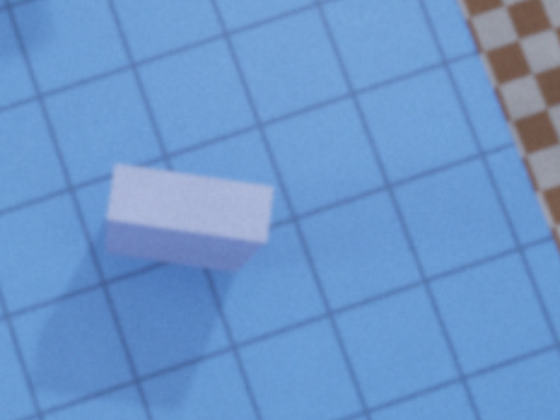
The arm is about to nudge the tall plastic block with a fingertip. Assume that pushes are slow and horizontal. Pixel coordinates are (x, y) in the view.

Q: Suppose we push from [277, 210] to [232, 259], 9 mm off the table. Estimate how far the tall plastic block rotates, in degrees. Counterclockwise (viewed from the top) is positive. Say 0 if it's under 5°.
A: -9
